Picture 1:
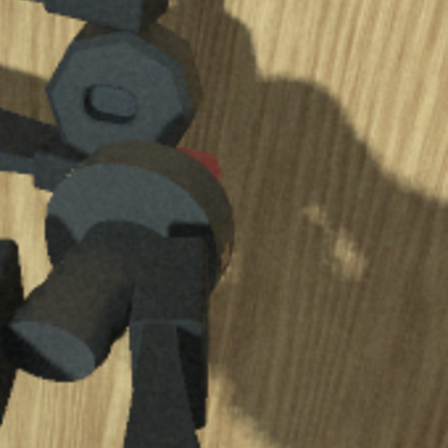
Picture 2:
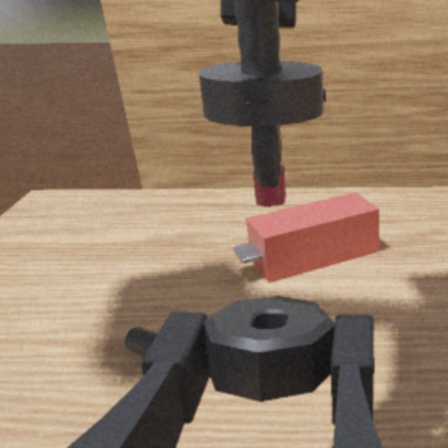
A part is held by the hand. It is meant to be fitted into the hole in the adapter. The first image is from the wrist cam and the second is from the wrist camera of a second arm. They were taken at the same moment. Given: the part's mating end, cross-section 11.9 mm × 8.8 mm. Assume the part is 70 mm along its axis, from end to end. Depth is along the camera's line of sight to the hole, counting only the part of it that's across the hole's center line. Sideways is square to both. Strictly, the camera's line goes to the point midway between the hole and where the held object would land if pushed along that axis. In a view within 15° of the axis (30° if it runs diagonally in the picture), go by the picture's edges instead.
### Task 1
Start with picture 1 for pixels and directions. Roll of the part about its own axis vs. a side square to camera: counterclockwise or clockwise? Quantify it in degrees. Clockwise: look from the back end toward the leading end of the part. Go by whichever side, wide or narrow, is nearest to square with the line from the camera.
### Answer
33° counterclockwise
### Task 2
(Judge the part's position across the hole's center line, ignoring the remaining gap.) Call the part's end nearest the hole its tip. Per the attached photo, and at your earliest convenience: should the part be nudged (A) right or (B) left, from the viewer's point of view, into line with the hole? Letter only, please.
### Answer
B
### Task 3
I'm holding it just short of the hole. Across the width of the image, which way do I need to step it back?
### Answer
To the left.
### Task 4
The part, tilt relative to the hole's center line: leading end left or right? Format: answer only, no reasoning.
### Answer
Right
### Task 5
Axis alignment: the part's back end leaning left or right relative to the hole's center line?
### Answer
Left
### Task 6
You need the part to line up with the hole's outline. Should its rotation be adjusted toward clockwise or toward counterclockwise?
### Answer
It should be adjusted toward clockwise.
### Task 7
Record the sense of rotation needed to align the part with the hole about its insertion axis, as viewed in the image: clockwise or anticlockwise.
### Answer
clockwise
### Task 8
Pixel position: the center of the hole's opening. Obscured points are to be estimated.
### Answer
(109, 106)
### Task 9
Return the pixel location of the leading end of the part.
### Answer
(193, 168)
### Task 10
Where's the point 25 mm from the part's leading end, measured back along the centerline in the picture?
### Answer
(151, 220)
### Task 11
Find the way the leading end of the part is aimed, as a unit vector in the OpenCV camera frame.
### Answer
[0.28, -0.40, 0.87]
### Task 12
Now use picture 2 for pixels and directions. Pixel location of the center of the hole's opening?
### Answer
(269, 318)
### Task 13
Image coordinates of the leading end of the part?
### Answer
(271, 199)
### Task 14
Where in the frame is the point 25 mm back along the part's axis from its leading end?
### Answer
(264, 113)
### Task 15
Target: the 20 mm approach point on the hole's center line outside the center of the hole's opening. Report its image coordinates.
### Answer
(267, 247)
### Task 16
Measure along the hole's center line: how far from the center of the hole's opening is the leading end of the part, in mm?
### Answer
27.6 mm
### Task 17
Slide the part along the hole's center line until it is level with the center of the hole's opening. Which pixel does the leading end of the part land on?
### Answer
(274, 288)
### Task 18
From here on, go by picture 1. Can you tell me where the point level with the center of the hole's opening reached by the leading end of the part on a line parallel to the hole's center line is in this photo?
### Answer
(212, 115)
